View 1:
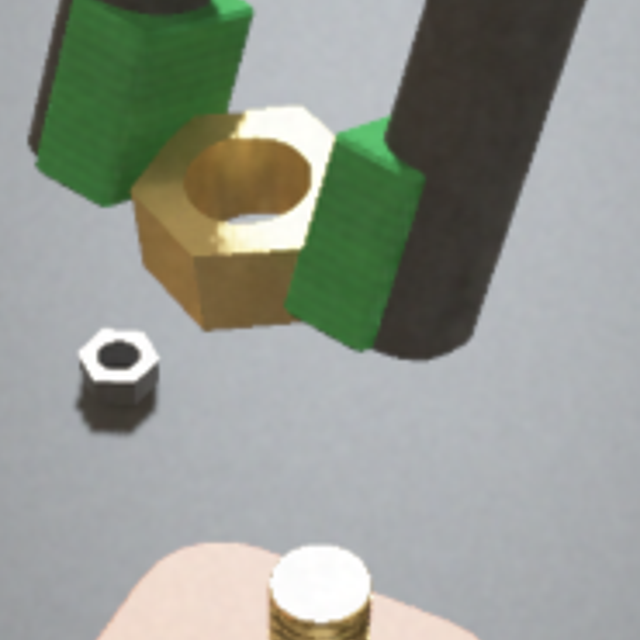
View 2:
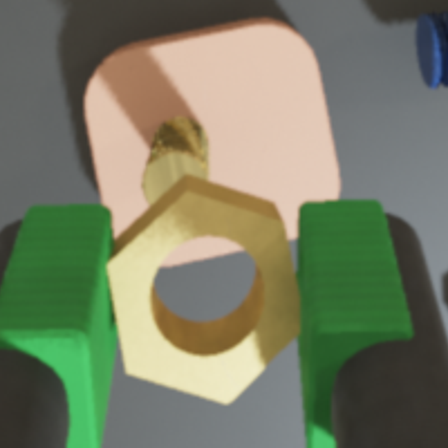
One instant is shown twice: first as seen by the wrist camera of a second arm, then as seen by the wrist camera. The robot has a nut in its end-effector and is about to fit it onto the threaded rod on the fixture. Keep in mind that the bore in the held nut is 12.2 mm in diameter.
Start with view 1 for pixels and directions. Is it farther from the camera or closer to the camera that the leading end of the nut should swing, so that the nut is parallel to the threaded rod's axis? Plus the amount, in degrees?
2° closer
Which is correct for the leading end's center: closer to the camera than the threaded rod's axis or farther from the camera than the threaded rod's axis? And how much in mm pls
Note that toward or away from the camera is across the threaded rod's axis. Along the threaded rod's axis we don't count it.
0.4 mm closer
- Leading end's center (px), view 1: (257, 257)
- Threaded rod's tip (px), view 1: (320, 582)
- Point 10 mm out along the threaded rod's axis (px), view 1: (322, 523)
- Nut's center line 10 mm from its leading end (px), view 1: (248, 181)
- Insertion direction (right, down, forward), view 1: [-0.05, 0.67, 0.74]
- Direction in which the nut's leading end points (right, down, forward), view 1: [0.03, 0.64, 0.77]
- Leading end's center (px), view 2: (203, 267)
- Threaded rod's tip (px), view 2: (175, 185)
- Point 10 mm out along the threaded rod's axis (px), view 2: (173, 203)
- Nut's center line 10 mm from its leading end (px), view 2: (207, 295)
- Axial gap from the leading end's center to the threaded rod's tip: 49.1 mm
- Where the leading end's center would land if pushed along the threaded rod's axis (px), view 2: (205, 158)
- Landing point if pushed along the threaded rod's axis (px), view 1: (258, 585)
